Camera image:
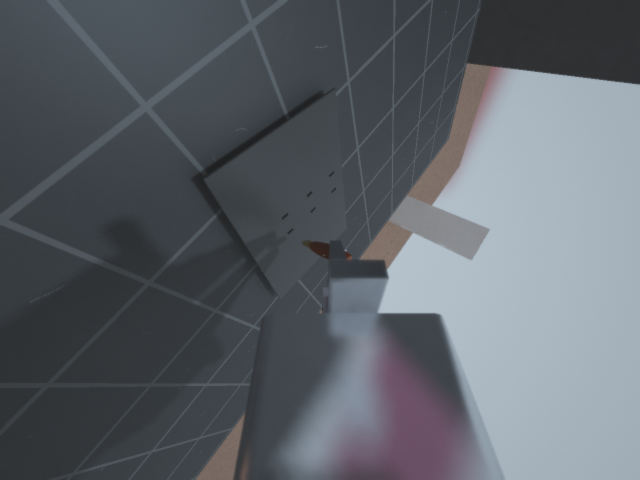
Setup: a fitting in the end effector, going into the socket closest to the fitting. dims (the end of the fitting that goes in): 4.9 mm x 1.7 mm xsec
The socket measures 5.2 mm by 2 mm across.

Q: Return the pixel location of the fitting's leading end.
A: x=303, y=241
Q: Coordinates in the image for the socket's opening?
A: x=290, y=231
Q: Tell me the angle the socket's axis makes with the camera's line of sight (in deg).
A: 55
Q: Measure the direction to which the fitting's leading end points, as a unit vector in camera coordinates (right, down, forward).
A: [-0.65, -0.23, 0.72]
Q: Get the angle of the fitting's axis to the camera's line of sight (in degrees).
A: 40
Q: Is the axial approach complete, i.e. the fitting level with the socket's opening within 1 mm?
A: No
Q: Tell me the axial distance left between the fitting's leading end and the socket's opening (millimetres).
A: 13.1
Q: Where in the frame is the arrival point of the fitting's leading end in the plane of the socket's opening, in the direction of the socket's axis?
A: x=288, y=232
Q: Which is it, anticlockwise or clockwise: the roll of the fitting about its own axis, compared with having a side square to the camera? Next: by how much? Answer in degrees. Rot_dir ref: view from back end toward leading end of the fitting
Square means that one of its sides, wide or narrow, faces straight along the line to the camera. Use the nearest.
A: Hard to tell from this view: probably between 8 degrees anticlockwise and 62 degrees anticlockwise. I'd look again from closer, or from another side.
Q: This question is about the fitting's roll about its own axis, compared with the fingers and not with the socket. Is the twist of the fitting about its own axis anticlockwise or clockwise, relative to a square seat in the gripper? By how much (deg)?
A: Can't tell exactly from this view: probably between 26 degrees clockwise and 28 degrees anticlockwise. I'd look again from closer, or from another side.
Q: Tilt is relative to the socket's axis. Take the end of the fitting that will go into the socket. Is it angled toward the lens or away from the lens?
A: Away from the lens
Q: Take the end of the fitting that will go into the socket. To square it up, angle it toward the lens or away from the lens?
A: Toward the lens
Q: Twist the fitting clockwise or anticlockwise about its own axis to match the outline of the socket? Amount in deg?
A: Unclear from this view: probably between 12 degrees clockwise and 42 degrees anticlockwise. I'd look again from closer, or from another side.
